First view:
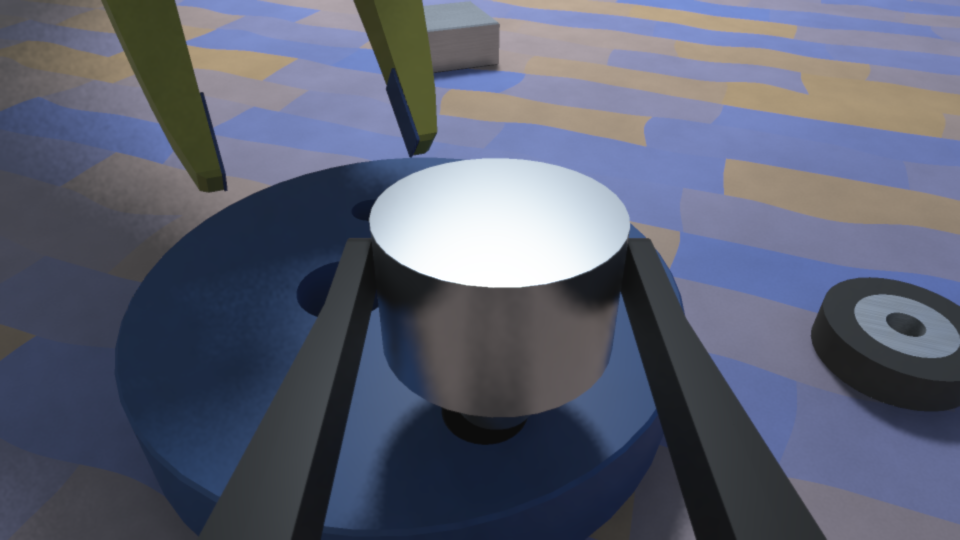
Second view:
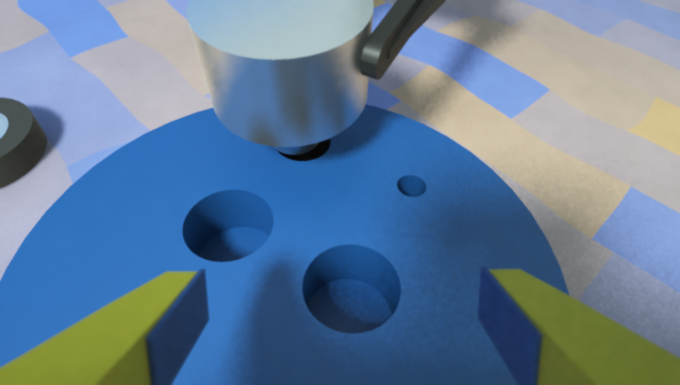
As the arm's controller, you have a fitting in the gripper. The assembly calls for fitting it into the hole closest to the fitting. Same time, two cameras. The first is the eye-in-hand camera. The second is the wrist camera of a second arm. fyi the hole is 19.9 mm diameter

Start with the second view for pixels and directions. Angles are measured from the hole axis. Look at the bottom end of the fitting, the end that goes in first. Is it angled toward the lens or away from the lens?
away
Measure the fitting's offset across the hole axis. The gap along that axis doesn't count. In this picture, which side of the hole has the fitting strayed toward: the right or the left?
It has strayed toward the left.
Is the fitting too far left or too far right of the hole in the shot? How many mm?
Left, 3 mm
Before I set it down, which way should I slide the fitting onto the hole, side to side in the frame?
Right
